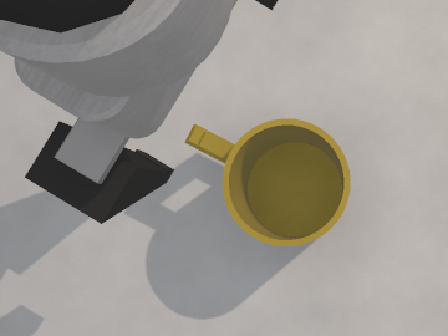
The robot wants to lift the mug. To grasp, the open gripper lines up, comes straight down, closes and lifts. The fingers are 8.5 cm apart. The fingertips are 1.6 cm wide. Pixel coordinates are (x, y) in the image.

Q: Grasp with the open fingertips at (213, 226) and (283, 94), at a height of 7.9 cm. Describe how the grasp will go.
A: It's held firmly, and lifts cleanly.
